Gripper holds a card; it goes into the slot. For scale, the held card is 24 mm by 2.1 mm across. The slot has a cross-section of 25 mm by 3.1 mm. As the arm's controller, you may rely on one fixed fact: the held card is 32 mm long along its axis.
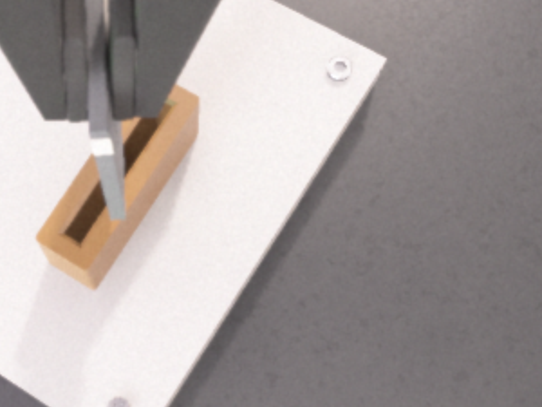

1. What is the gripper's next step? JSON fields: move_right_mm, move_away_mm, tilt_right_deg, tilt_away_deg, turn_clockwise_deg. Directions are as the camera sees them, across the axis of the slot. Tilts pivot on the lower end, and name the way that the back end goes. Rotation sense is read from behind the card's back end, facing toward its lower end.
{"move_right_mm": -0.4, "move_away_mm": -2.3, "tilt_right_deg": 0, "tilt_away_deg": 0, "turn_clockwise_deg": 35}
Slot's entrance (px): (118, 168)
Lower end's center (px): (115, 139)
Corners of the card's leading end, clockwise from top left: (104, 62), (119, 61), (126, 219), (110, 220)
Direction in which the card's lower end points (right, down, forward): [0.13, 0.22, 0.97]
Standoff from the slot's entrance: 5.3 mm
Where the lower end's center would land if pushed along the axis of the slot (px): (117, 152)
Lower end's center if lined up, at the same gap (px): (115, 155)
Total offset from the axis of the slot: 2.4 mm
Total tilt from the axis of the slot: 0°
